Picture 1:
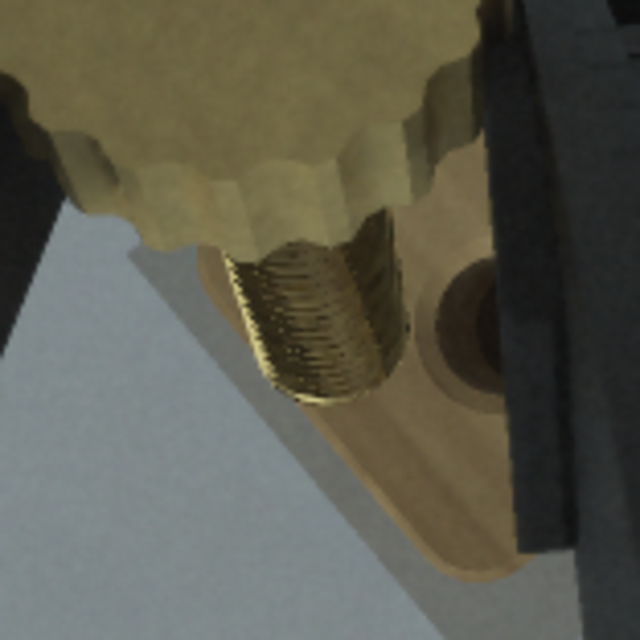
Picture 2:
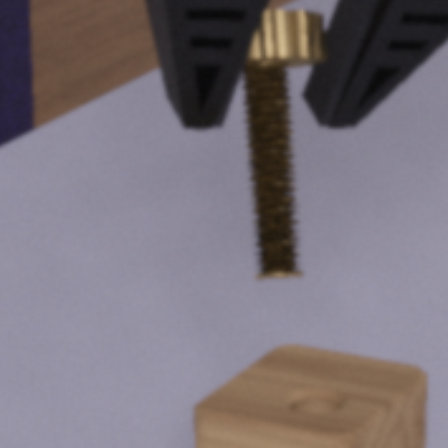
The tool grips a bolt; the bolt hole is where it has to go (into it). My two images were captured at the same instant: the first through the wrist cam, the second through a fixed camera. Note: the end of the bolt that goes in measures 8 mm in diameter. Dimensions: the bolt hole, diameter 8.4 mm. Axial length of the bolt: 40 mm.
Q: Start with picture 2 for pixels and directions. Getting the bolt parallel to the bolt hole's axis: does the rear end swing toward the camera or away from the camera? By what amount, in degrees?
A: Toward, 20°

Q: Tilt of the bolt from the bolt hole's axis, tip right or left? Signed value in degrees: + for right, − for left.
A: 4

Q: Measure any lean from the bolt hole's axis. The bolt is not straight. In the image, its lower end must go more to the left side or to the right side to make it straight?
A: left

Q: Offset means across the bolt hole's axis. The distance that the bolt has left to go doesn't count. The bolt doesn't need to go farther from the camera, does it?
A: Yes, it does.

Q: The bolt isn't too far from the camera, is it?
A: No, it isn't.

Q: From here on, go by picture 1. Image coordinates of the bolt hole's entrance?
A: (502, 324)

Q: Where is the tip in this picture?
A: (331, 333)

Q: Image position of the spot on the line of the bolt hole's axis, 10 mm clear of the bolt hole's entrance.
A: (485, 323)

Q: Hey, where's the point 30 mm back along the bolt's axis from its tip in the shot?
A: (267, 61)

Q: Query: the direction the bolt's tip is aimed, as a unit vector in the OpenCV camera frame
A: [-0.06, 0.50, 0.86]

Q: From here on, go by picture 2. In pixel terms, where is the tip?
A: (279, 277)

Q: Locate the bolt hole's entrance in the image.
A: (315, 400)

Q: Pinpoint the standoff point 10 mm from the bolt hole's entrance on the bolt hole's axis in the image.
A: (315, 342)

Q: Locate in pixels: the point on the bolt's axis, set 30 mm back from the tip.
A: (265, 83)

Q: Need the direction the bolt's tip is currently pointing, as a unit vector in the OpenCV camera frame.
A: [0.06, 1.00, 0.08]

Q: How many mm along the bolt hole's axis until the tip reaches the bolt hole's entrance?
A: 22 mm

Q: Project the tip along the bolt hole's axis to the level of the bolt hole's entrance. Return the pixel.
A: (279, 407)

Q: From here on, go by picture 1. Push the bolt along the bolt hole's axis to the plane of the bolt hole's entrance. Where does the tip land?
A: (394, 333)

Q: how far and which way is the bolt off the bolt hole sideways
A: 6 mm left

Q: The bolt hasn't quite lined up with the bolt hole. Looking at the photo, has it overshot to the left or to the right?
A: It has overshot to the left.
